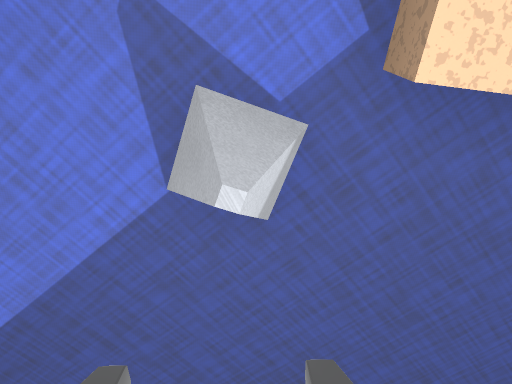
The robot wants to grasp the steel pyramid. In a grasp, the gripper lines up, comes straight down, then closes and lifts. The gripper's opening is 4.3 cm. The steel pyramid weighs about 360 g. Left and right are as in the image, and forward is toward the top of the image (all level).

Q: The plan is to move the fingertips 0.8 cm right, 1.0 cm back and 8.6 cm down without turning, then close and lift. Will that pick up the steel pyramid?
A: No
